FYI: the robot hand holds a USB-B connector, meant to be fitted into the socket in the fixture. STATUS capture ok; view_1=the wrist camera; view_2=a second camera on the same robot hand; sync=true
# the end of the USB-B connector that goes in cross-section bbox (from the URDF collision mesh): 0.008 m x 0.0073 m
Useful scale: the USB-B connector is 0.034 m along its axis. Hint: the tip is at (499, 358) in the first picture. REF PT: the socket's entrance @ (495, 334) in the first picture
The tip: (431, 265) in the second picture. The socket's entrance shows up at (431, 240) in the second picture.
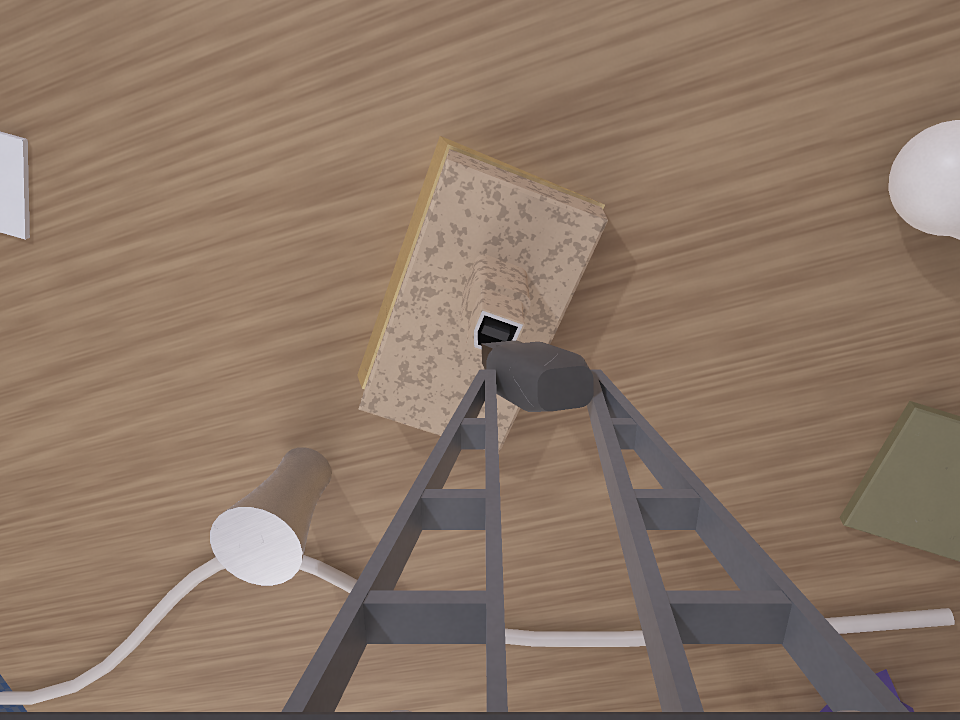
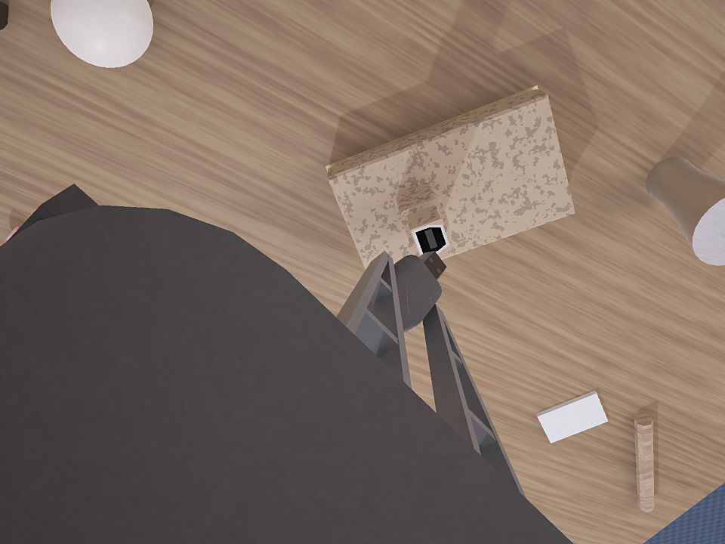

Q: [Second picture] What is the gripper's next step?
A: Swing the USB-B connector's rear end 23 degrees right and 12 degrees away from the camera, pivoting on its tip. Roll it 21 degrees clockwise, as seen from its rear end. Shift the USB-B connector 2.3 mm right. Then push it straight in.
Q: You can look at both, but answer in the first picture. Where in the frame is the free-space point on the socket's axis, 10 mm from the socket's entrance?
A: (495, 354)
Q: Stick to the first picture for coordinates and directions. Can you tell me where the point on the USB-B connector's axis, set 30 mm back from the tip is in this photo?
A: (556, 384)
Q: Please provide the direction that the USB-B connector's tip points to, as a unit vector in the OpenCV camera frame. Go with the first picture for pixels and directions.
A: [-0.32, -0.14, 0.94]
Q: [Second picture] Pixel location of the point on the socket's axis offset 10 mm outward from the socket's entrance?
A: (435, 252)
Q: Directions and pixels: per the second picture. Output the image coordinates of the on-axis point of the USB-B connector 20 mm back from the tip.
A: (406, 291)
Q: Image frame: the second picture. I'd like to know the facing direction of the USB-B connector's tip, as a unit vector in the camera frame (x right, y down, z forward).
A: [0.41, -0.34, 0.85]
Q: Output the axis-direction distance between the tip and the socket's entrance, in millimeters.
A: 16.5 mm
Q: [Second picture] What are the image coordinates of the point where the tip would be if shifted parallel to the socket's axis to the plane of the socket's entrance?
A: (424, 242)
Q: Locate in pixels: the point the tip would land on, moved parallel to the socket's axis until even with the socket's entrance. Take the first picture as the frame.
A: (498, 326)
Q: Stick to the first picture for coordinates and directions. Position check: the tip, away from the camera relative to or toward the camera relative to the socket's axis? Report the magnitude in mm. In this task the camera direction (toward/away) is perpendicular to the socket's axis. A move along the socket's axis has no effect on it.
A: Toward, 2.2 mm
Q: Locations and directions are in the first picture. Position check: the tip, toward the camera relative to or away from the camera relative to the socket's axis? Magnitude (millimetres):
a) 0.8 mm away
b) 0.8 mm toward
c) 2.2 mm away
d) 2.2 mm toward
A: d
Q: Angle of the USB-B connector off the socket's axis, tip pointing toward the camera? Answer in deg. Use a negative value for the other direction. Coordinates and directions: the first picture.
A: -18
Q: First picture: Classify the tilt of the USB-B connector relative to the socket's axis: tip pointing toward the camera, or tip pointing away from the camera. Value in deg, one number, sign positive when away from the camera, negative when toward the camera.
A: 18
